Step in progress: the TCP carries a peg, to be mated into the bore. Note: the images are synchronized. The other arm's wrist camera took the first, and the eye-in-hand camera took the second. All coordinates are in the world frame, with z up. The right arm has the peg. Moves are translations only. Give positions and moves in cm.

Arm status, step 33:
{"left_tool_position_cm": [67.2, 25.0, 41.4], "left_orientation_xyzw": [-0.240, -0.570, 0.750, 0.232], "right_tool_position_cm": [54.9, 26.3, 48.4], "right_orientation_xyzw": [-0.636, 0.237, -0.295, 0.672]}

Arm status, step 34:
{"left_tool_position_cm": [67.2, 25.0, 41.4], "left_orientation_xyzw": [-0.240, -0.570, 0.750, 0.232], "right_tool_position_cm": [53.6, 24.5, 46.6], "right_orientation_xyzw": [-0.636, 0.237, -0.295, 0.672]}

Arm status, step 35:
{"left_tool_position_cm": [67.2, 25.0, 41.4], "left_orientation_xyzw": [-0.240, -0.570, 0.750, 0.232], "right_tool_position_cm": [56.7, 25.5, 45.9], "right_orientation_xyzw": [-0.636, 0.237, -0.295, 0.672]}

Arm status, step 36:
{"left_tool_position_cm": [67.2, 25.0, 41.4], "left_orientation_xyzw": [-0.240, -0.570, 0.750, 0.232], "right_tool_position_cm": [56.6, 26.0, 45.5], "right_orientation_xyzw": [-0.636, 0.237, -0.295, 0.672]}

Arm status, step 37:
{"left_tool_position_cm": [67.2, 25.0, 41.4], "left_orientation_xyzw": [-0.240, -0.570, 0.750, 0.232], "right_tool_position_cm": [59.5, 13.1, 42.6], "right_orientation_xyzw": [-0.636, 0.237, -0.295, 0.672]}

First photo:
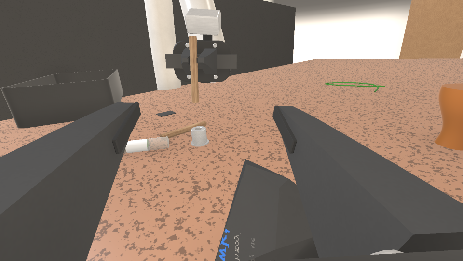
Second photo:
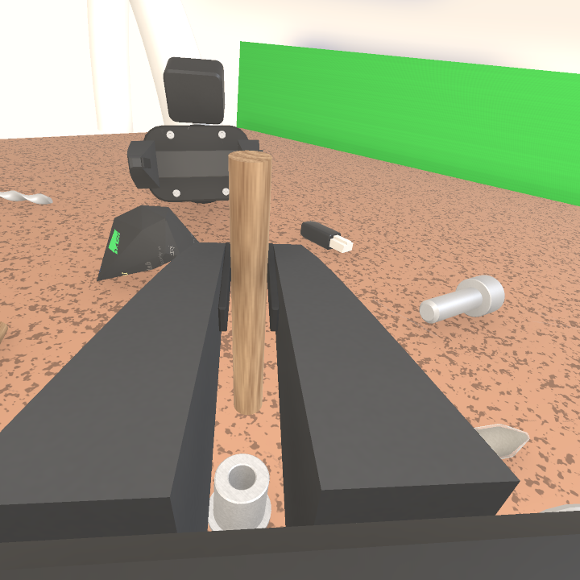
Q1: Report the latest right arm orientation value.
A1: [-0.636, 0.237, -0.295, 0.672]

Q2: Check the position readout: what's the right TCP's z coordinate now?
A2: 42.6 cm

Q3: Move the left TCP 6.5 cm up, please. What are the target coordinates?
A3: [67.2, 25.0, 47.9]
